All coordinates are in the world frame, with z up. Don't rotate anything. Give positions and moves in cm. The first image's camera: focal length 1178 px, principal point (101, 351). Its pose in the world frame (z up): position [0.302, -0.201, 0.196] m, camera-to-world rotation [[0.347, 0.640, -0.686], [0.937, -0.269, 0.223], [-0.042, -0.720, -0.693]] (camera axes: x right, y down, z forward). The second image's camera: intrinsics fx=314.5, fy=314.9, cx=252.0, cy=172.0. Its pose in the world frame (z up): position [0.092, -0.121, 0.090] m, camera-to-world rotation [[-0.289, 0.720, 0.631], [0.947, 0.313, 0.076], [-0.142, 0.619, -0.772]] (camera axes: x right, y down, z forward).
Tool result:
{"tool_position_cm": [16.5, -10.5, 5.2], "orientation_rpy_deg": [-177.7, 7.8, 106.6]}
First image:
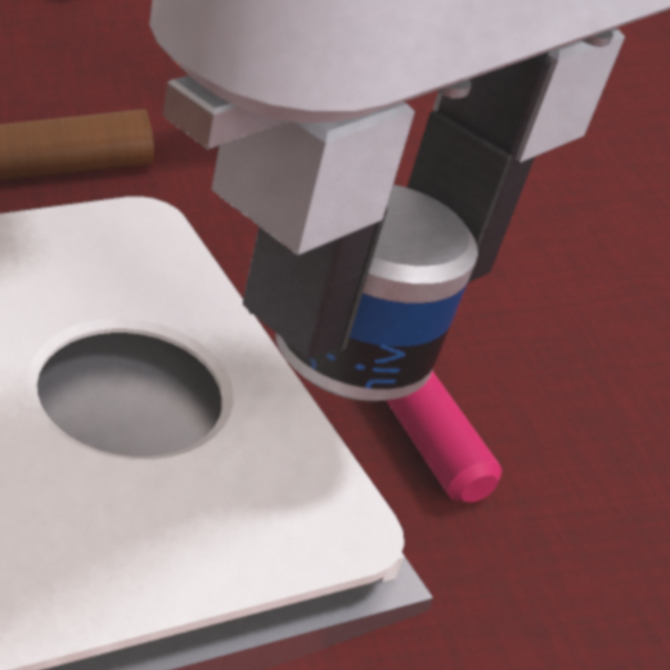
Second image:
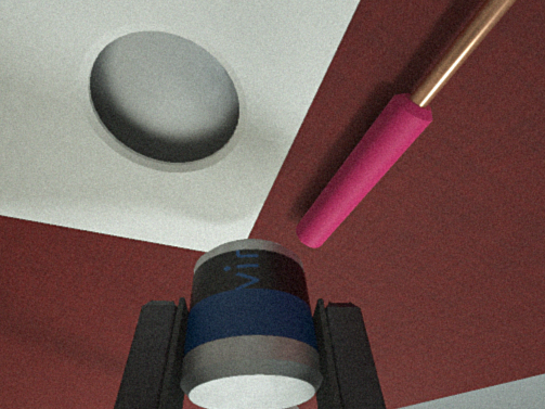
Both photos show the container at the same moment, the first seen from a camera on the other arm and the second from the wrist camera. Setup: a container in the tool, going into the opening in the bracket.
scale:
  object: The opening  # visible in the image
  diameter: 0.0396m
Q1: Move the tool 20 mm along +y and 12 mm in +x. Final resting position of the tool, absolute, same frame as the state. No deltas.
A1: [17.7, -8.5, 5.2]
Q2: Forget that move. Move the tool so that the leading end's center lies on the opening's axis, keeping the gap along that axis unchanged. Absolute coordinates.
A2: [13.8, -13.6, 5.6]
